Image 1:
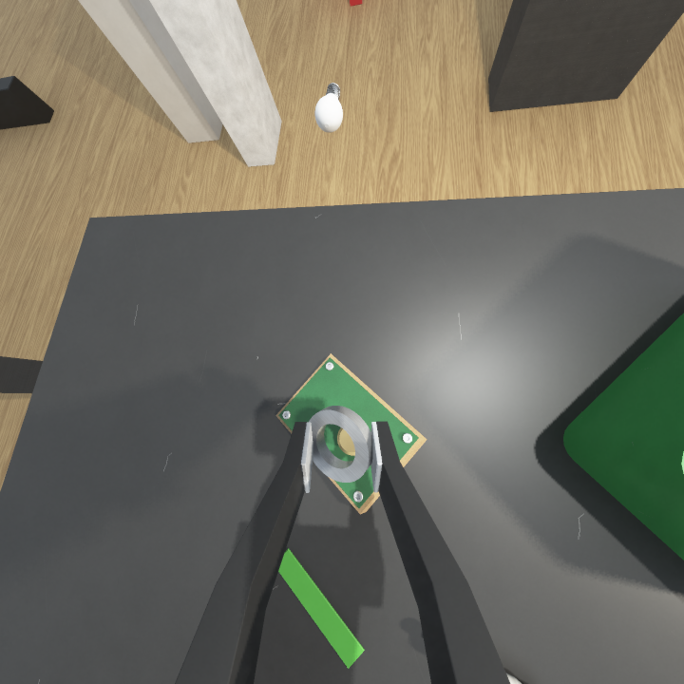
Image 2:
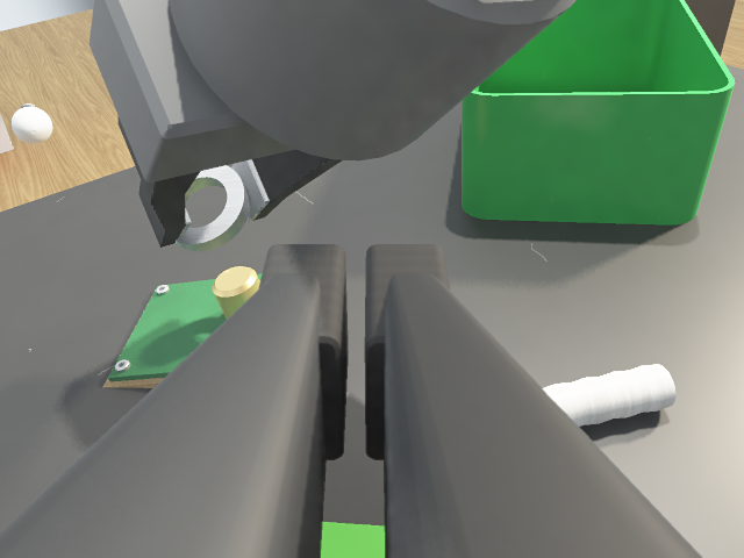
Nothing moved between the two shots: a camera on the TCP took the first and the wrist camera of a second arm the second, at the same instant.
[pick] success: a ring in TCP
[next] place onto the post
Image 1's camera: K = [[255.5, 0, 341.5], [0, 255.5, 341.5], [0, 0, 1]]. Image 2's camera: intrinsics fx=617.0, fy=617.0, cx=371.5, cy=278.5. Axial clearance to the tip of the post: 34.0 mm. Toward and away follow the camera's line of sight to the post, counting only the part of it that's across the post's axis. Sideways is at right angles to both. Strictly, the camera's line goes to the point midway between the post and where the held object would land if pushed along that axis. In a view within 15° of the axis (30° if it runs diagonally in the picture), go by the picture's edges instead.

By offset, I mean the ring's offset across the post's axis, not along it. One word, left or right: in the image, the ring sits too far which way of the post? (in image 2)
right
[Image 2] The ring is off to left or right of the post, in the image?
Right
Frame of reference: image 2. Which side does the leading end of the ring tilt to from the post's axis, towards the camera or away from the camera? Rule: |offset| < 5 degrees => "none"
away
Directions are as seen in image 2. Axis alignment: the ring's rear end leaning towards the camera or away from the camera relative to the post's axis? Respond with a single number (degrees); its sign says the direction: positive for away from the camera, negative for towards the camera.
-26
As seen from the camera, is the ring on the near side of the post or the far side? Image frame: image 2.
far
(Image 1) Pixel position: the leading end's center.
(342, 439)
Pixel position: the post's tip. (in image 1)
(351, 438)
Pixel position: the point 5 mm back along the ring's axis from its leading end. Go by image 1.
(337, 444)
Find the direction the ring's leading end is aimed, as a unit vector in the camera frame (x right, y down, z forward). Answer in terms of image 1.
[0.51, -0.12, 0.85]
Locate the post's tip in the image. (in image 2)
(232, 278)
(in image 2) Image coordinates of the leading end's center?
(207, 210)
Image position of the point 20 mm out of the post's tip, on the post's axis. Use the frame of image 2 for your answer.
(216, 242)
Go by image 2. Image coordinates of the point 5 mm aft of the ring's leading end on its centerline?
(202, 204)
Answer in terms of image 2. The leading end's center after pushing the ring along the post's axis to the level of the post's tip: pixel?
(236, 273)
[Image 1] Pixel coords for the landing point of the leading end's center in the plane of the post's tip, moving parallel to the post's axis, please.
(355, 436)
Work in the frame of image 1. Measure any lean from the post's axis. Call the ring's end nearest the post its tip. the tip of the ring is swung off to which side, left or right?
right
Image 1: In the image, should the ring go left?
Yes
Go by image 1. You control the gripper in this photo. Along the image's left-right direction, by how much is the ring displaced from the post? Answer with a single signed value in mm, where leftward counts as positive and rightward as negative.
-2.7 mm
